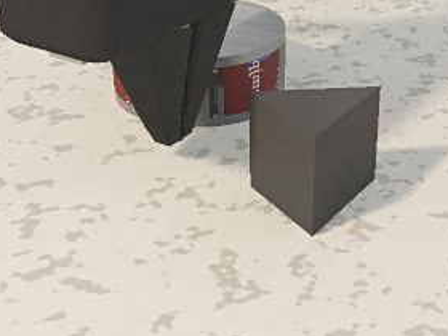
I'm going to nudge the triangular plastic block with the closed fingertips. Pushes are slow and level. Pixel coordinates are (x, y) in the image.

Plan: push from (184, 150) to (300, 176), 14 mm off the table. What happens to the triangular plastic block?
It slides along with almost no turn.
